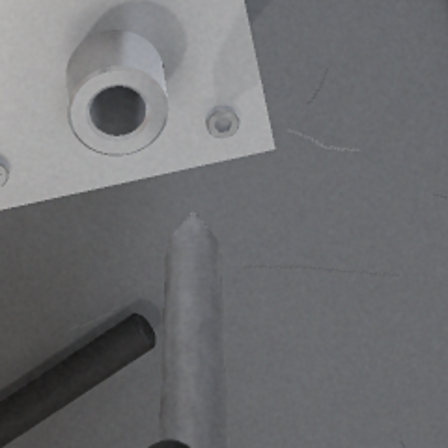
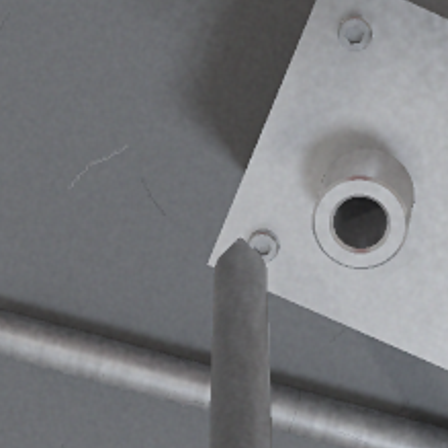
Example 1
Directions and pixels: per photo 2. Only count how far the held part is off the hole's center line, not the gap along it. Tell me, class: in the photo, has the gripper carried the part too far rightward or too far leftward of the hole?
It has carried it too far leftward.
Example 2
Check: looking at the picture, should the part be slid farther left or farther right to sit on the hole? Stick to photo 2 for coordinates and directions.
Farther right
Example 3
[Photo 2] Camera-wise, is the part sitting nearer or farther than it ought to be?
farther
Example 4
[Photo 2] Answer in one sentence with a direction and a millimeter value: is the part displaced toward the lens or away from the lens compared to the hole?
It is displaced 4.5 mm away from the lens.
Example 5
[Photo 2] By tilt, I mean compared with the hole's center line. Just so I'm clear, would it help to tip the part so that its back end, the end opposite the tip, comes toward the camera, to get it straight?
No
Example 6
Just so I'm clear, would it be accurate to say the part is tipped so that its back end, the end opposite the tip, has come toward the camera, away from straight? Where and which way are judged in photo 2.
Yes
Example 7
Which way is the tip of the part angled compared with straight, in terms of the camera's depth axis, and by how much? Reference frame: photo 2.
Away from the camera, 2°
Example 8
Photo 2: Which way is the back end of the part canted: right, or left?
It's canted right.
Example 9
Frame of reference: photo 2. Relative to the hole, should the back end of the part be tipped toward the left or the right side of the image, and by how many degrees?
Toward the left side, 8 degrees
